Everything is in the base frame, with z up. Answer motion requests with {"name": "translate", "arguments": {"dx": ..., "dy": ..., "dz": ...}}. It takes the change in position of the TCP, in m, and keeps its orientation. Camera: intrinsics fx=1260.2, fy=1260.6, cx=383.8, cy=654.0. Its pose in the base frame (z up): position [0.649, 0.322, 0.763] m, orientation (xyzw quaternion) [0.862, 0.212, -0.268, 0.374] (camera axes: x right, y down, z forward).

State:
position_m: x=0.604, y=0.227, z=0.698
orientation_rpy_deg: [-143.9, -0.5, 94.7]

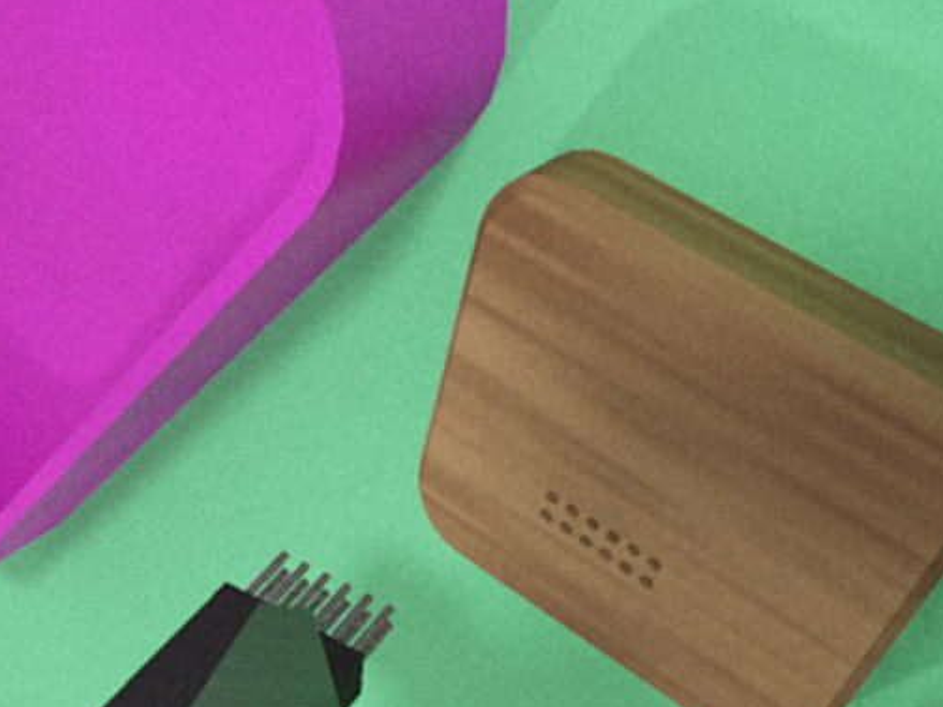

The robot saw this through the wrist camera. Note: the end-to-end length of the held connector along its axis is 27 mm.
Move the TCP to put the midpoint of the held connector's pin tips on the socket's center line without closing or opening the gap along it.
{"name": "translate", "arguments": {"dx": 0.017, "dy": 0.006, "dz": 0.000}}
